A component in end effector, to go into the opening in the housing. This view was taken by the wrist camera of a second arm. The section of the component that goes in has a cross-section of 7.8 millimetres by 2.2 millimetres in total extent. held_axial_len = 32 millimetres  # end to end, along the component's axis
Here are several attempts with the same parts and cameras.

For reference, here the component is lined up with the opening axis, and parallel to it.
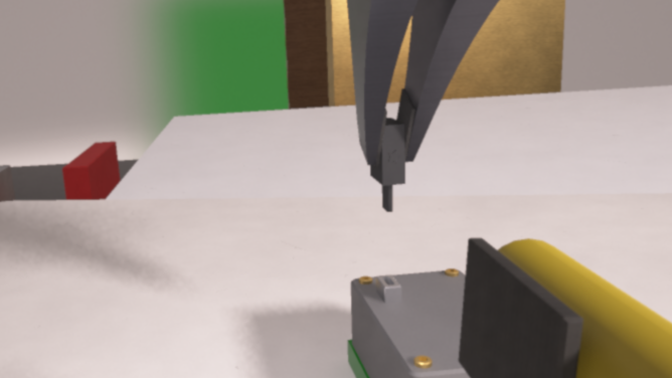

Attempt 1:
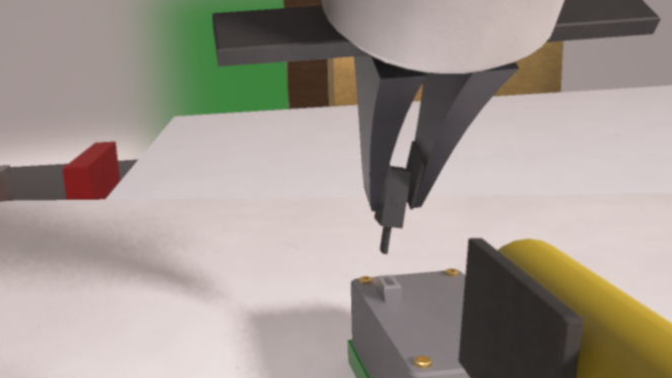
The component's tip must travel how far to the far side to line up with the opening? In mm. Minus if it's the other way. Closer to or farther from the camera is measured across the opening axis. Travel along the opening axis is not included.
-6.6
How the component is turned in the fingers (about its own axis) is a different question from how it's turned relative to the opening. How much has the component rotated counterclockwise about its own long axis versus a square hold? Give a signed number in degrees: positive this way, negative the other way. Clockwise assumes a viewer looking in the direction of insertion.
-7
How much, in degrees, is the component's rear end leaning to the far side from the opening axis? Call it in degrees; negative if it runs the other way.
8
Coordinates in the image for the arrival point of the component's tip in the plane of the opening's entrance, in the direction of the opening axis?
[383, 274]
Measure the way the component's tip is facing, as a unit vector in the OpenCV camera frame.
[-0.11, 0.98, 0.14]

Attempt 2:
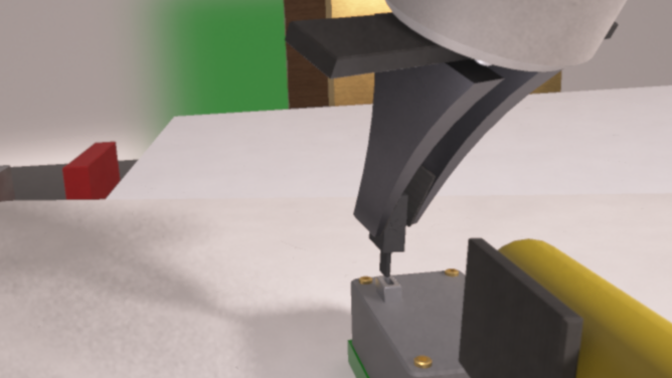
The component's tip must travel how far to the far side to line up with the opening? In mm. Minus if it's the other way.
-0.1
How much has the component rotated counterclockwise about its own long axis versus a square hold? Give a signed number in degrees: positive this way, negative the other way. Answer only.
-27
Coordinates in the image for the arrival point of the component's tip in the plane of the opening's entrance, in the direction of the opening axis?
[384, 280]
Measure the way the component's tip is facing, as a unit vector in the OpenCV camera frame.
[0.01, 0.97, 0.25]

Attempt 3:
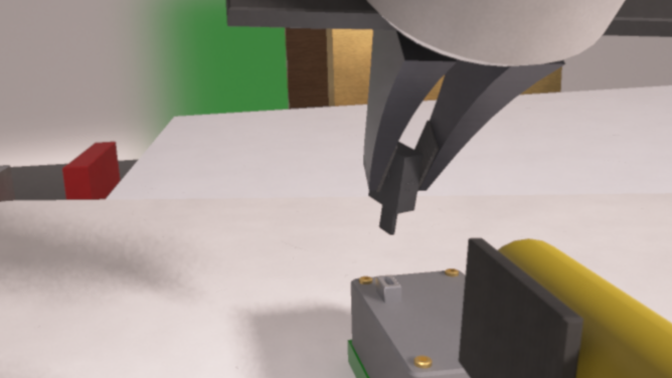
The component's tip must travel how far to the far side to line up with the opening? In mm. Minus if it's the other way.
2.2
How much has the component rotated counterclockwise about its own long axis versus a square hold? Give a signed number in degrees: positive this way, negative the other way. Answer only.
22
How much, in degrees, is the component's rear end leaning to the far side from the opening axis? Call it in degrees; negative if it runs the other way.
-9
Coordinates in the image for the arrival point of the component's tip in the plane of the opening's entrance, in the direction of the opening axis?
[387, 283]
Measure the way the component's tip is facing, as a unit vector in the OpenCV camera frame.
[-0.04, 0.91, 0.41]

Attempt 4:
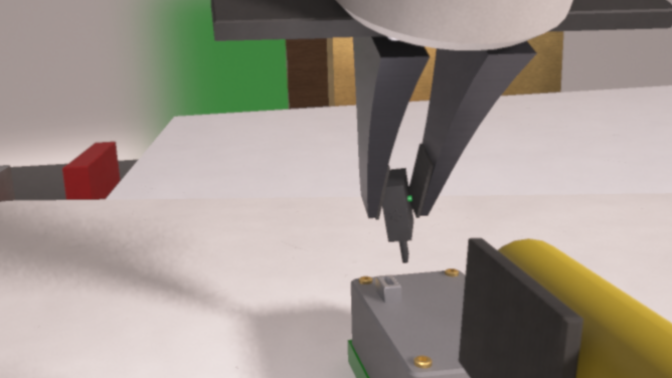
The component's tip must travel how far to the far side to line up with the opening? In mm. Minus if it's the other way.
1.4
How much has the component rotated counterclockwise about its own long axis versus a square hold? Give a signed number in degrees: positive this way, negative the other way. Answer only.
-21
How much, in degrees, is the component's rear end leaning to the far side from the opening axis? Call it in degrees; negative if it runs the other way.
-8
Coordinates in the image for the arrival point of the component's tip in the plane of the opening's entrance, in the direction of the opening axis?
[405, 282]
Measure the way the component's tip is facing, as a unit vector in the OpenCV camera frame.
[0.23, 0.91, 0.34]

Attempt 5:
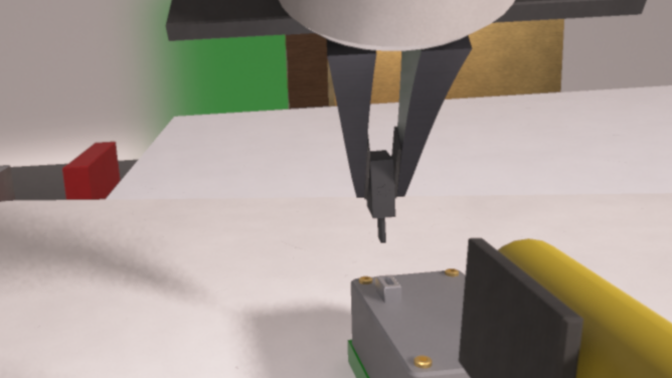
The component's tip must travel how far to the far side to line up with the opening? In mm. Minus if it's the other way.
-1.7
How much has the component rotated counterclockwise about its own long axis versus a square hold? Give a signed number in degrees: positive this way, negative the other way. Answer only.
3
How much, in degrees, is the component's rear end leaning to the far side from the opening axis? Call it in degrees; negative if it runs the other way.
-1
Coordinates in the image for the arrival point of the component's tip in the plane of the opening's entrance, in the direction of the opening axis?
[382, 278]
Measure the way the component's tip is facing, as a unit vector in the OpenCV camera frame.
[0.10, 0.96, 0.25]

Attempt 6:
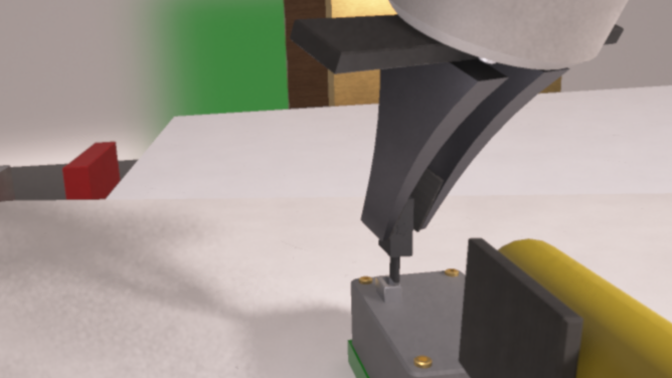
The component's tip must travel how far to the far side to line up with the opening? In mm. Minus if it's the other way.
0.7
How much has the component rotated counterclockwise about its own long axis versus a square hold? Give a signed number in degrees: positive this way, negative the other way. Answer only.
-30
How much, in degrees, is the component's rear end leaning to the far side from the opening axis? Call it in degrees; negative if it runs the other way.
3
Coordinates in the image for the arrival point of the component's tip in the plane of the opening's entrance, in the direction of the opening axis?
[394, 281]
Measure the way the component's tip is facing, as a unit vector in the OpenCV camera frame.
[0.03, 0.98, 0.19]

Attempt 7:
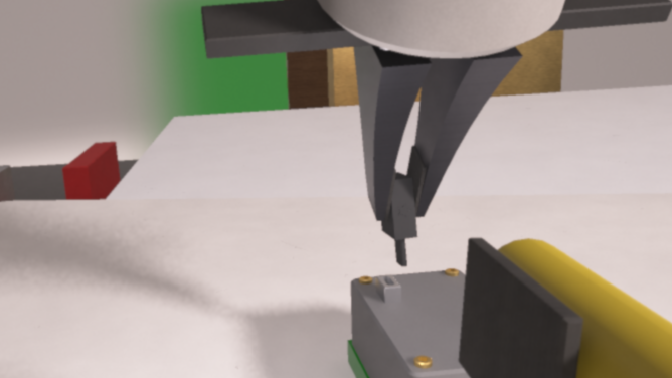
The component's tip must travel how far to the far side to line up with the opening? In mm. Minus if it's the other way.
6.1
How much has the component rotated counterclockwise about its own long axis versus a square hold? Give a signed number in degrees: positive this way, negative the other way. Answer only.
0
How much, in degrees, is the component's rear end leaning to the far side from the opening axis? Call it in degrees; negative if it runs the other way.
5
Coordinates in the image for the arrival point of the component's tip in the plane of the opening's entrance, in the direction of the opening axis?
[402, 287]
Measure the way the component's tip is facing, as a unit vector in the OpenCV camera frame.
[0.12, 0.98, 0.14]
